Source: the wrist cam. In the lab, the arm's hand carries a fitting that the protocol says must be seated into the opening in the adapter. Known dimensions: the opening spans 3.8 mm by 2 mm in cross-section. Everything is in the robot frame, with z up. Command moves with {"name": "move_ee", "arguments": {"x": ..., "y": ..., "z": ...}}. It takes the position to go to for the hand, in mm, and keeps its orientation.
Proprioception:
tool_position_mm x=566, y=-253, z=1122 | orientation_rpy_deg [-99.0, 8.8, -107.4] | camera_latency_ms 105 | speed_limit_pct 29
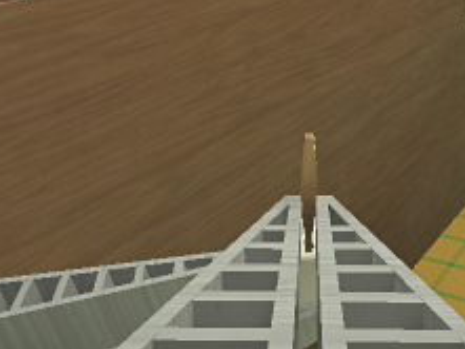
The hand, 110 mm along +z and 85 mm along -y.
{"name": "move_ee", "arguments": {"x": 566, "y": -338, "z": 1232}}
